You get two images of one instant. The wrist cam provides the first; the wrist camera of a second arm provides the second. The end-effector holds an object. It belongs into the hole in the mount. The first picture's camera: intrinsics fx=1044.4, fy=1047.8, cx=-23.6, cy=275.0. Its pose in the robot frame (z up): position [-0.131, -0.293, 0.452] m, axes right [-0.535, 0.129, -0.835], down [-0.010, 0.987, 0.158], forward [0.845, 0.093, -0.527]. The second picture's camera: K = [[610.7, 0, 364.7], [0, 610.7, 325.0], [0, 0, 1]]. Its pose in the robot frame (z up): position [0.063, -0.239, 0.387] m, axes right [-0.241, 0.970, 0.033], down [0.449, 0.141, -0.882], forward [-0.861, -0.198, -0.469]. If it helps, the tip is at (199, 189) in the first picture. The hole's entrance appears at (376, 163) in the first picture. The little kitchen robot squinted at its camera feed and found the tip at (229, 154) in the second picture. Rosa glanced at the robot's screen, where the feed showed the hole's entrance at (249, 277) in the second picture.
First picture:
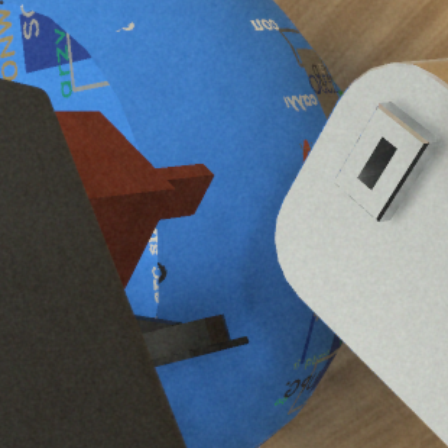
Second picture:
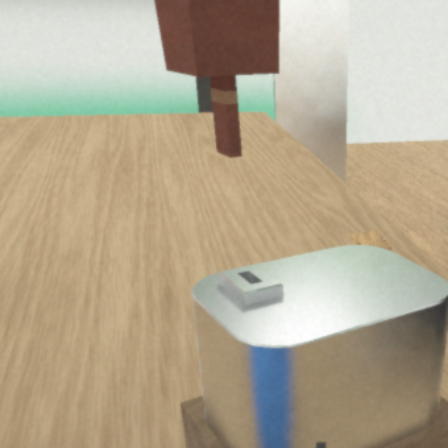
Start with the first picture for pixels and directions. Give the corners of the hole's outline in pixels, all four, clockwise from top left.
(382, 136), (397, 148), (371, 190), (357, 178)
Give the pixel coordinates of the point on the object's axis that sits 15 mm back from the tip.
(103, 201)
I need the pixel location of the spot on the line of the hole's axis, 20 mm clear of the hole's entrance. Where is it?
(270, 180)
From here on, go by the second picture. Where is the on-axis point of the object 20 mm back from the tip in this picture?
(218, 30)
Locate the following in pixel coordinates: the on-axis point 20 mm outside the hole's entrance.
(244, 181)
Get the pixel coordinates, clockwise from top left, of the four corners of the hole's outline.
(237, 273), (248, 270), (263, 281), (251, 284)
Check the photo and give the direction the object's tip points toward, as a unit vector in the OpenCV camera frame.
[-0.01, 0.89, 0.45]
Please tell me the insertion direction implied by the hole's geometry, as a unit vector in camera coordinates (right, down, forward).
[-0.03, 0.88, 0.47]
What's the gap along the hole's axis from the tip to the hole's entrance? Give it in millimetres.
26.3 mm
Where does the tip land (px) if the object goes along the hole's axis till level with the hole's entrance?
(238, 287)
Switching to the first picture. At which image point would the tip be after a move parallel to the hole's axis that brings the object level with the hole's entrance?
(341, 166)
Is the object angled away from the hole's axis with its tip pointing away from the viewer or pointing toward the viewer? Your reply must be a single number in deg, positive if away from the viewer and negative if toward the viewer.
+1
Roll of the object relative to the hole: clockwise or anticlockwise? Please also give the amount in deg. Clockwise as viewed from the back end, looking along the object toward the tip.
0 degrees
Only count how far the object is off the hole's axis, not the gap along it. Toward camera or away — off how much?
5.5 mm away from the camera.
